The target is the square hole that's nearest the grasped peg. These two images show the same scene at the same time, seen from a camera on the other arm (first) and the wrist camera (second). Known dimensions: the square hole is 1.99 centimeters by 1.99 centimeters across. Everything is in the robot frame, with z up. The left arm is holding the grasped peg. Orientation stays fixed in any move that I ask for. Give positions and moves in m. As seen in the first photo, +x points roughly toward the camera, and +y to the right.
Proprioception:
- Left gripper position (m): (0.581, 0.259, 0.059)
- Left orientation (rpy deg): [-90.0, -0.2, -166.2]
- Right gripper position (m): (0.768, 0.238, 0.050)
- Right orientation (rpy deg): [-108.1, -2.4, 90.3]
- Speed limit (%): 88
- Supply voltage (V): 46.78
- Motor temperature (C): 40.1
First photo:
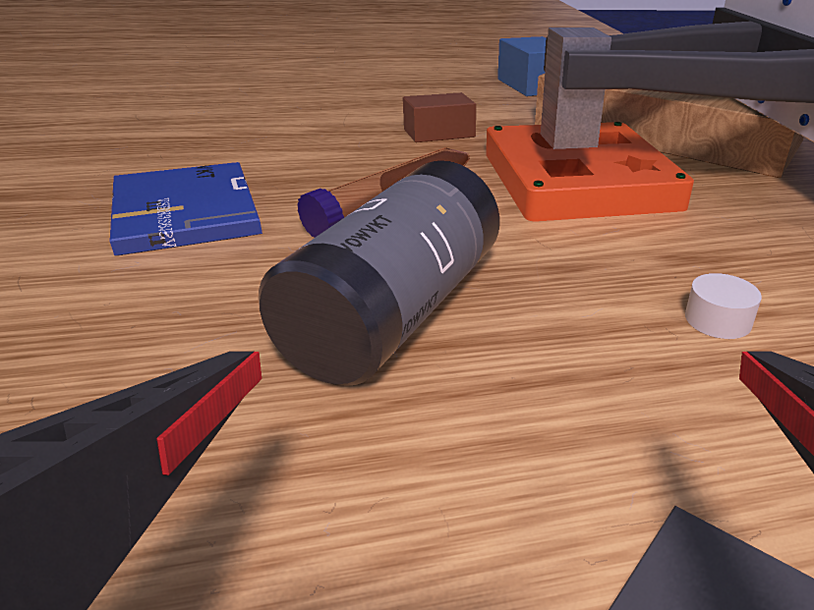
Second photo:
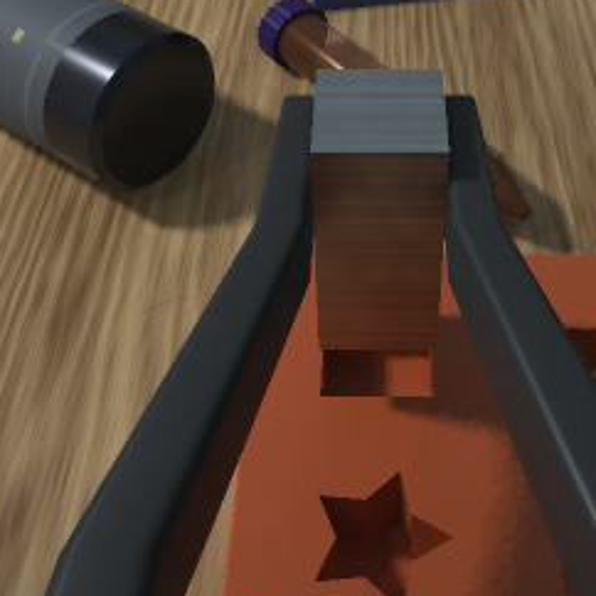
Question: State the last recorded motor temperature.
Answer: 40.1 C
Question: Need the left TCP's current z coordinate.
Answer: 0.059
